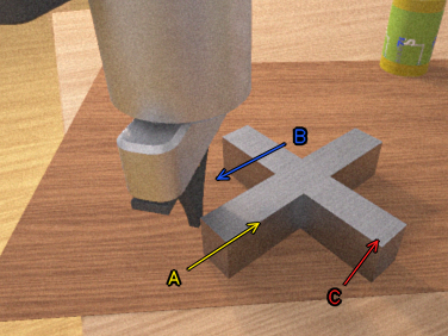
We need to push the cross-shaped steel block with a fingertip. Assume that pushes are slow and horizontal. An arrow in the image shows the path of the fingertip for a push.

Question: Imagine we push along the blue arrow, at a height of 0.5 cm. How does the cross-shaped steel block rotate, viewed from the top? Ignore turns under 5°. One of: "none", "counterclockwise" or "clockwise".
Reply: counterclockwise
